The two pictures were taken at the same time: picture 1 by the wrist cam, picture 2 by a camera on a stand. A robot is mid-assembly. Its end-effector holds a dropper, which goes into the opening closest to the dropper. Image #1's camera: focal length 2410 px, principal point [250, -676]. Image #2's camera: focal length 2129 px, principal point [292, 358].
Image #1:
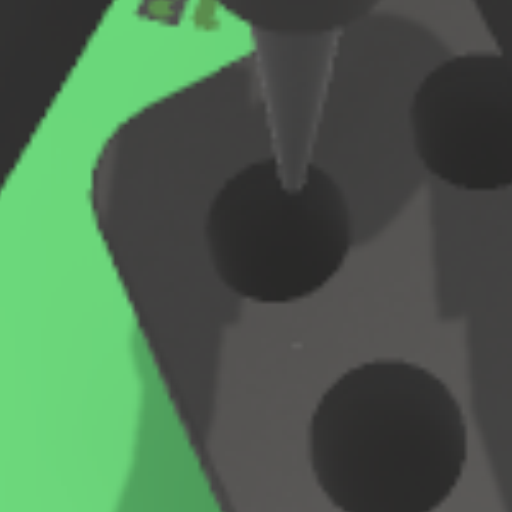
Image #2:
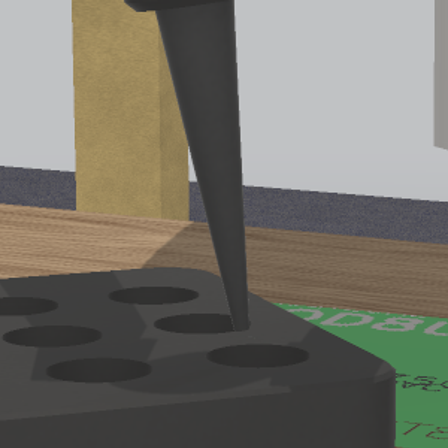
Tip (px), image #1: [292, 181]
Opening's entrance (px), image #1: [278, 228]
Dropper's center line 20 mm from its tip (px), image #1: [295, 46]
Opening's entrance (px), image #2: [258, 355]
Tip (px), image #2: [241, 329]
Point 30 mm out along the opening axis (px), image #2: [256, 62]
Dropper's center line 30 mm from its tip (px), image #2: [198, 34]
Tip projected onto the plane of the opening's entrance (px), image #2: [242, 359]
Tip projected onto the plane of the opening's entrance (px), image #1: [298, 201]
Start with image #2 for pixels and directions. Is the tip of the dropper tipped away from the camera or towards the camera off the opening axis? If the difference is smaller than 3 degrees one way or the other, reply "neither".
neither
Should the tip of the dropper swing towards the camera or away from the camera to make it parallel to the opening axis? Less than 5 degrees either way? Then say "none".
none
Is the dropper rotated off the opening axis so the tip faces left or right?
Right
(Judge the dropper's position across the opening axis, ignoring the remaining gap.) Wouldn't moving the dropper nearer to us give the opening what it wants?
No
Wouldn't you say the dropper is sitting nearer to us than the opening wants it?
Yes
